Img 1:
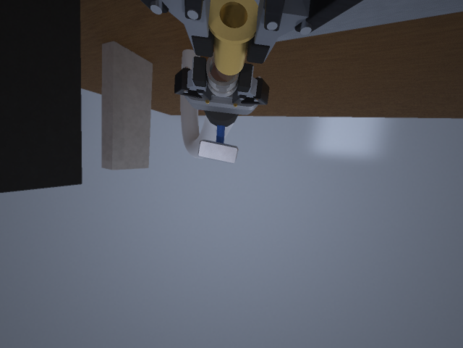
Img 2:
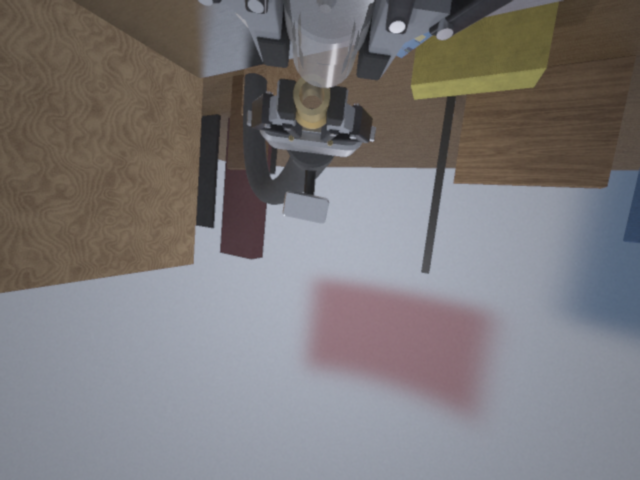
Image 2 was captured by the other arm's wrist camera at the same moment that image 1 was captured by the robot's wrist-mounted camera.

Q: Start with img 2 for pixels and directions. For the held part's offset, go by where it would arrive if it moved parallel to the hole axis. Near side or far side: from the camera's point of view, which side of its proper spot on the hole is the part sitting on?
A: Near side
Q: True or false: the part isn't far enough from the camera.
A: True
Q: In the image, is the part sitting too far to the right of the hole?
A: No
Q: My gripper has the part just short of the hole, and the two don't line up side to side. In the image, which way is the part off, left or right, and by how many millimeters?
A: Left, 4.8 mm
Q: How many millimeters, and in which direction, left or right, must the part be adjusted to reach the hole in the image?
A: 4.8 mm, right
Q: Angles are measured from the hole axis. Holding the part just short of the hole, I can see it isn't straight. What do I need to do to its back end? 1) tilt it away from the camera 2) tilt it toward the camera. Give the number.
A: 2
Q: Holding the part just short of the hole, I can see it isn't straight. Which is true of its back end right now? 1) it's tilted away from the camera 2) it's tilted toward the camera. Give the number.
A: 1
